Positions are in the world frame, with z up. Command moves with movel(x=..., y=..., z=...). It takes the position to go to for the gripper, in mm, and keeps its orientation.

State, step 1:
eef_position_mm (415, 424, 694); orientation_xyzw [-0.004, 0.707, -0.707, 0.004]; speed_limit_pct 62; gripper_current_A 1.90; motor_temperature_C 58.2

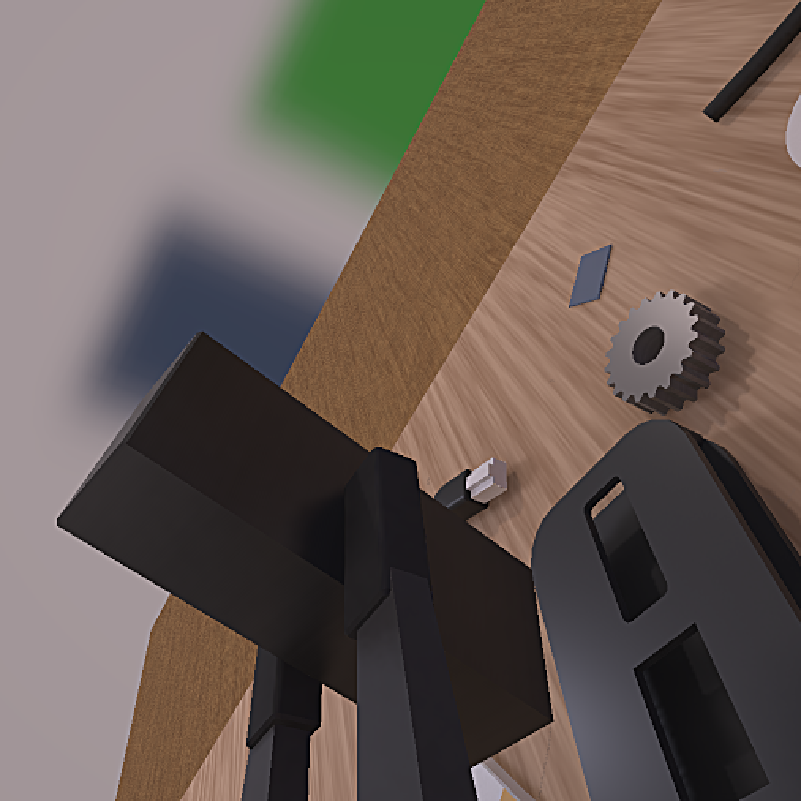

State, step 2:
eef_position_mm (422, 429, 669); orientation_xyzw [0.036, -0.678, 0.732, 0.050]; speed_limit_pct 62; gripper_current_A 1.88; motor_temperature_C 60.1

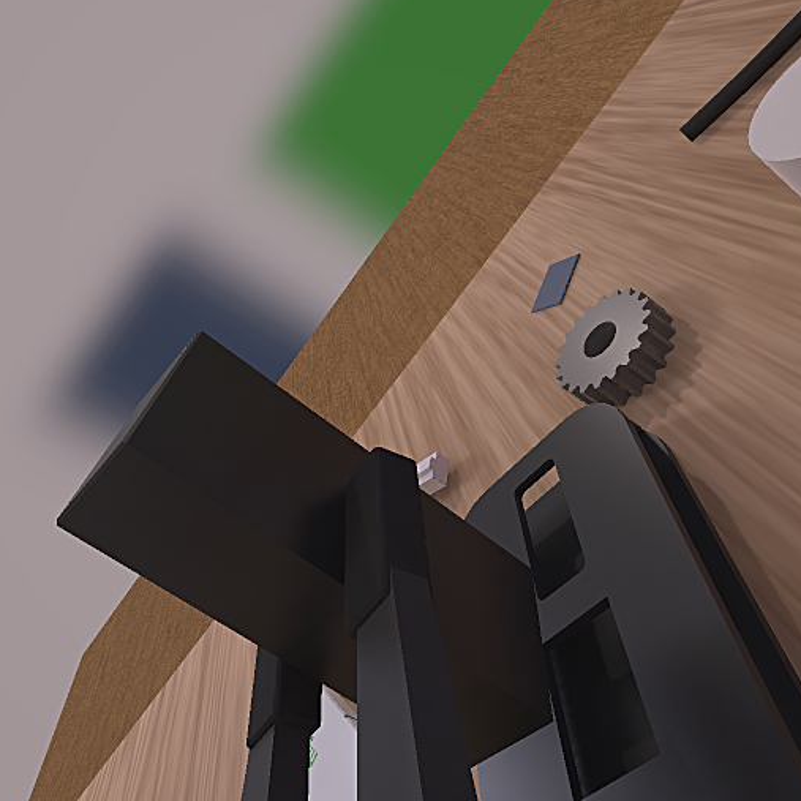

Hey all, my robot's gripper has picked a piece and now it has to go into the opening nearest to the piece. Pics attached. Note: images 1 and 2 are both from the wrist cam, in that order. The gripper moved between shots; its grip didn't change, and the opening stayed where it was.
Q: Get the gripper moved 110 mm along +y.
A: movel(x=422, y=539, z=669)
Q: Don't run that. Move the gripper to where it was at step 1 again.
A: movel(x=415, y=424, z=694)
